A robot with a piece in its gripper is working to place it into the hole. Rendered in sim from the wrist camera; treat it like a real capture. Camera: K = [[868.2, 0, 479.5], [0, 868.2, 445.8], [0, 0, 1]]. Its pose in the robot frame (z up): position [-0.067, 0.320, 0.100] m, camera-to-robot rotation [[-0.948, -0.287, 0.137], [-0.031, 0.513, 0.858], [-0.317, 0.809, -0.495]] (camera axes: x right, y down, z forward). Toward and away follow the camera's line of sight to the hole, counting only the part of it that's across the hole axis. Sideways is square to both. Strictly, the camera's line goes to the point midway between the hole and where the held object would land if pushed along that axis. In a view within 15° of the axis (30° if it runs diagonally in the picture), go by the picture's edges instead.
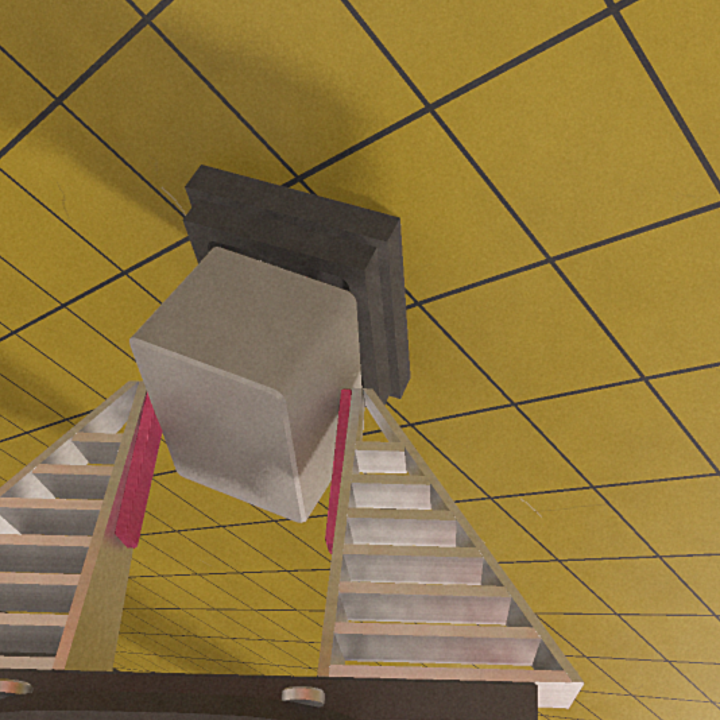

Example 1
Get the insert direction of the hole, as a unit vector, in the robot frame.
[0.00, 0.00, -1.00]

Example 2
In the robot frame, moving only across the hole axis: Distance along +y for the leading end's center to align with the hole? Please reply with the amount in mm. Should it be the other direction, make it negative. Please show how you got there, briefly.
Move right ≈ -2.1 mm, along [-0.90, 0.43, 0.00]
Move farther from the camera ≈ 11.3 mm, along [0.43, 0.90, 0.00]
y: -2.1 × 0.43 + 11.3 × 0.9 = 9.3 mm
=> 9.3

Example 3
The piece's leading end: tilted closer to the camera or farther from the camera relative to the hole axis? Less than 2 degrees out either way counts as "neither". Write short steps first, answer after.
Leading end at (295, 343)
20 mm back along its center line: (233, 426)
If it were straight, that would be at (243, 436)
The difference has a component of 3.5 px closer to the camera
At about 2.53 px/mm, that's 3.5 / 2.53 = 1.4 mm
Its back end leans asin(1.4 / 20) = 4° that way, so its leading end points farther from the camera
=> farther

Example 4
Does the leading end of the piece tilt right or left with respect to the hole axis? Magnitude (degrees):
right, 6 degrees

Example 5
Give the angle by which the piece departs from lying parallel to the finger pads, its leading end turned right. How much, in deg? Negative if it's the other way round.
21

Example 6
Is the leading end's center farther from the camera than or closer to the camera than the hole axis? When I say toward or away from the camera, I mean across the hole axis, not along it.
closer

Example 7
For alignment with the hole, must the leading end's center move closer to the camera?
no

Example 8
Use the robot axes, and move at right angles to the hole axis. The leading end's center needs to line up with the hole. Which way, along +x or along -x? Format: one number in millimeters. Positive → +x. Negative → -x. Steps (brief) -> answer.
Move right ≈ -2.1 mm, along [-0.90, 0.43, 0.00]
Move farther from the camera ≈ 11.3 mm, along [0.43, 0.90, 0.00]
x: -2.1 × -0.9 + 11.3 × 0.43 = 6.7 mm
=> 6.7

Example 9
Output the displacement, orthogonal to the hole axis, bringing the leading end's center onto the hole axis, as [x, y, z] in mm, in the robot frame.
[6.7, 9.3, 0.0]

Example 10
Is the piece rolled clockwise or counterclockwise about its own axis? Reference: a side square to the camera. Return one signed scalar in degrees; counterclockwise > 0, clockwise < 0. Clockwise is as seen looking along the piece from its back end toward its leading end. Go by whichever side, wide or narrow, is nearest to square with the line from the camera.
29
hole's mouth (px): (291, 325)
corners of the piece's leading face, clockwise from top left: (216, 245), (354, 293), (363, 427), (247, 384)
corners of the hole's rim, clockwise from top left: (204, 238), (348, 278), (365, 398), (246, 363)
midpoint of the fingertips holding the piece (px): (254, 393)
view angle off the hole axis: 59 degrees
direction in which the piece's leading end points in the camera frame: [0.37, -0.73, 0.57]
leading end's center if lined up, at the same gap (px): (269, 364)
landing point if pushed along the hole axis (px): (318, 302)
